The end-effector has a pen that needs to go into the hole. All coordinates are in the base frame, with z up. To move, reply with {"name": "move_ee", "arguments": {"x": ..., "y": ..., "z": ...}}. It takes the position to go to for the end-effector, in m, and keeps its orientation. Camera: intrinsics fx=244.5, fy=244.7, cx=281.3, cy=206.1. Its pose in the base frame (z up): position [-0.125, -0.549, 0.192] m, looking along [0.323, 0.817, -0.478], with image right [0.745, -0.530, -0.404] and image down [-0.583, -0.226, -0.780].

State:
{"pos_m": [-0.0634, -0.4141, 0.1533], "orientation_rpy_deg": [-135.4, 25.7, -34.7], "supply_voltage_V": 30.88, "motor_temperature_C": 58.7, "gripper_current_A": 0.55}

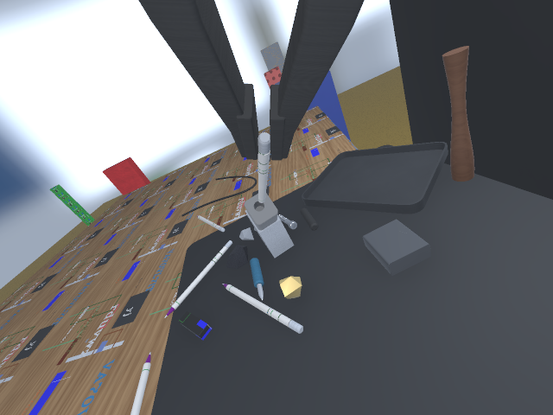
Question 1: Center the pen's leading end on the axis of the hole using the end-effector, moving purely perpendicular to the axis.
{"name": "move_ee", "arguments": {"x": -0.0667, "y": -0.4132, "z": 0.1536}}

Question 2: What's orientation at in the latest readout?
[-135.4, 25.7, -34.7]

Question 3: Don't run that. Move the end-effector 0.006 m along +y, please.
{"name": "move_ee", "arguments": {"x": -0.0634, "y": -0.4081, "z": 0.1533}}
